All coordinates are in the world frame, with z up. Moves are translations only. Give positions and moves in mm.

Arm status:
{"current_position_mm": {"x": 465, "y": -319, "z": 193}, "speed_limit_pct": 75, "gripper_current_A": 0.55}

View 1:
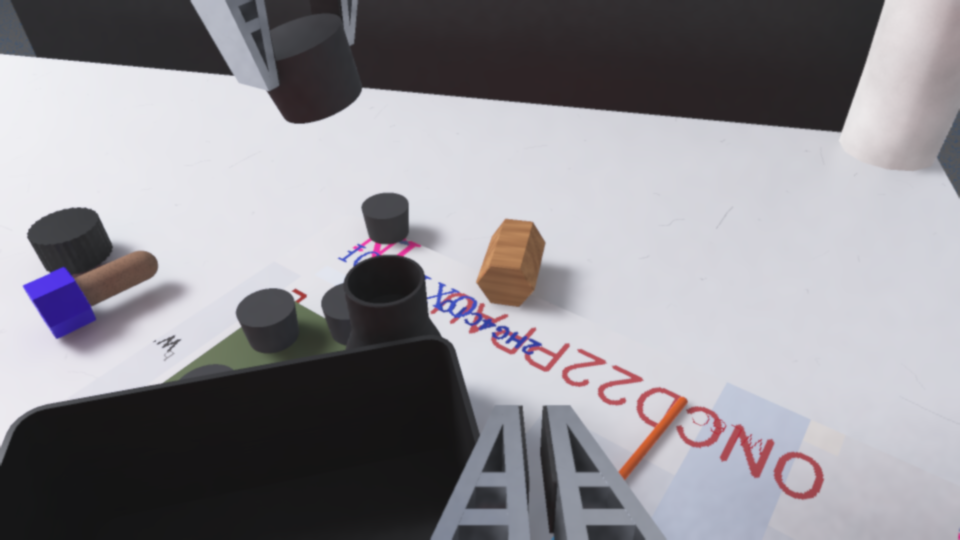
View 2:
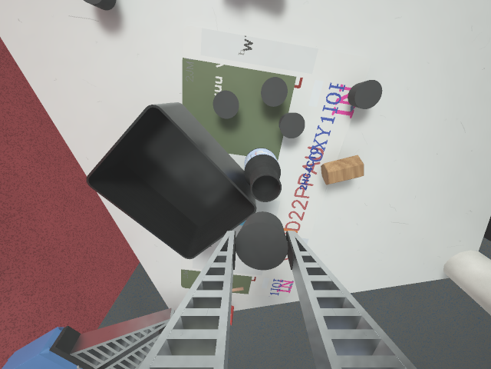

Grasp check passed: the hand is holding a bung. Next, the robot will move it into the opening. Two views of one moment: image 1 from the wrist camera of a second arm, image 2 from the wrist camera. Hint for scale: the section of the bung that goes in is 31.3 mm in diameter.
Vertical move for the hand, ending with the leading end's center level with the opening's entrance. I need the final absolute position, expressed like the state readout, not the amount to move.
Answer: {"x": 465, "y": -319, "z": 106}

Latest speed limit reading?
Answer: 75%

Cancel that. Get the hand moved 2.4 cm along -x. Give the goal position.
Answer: {"x": 441, "y": -319, "z": 193}
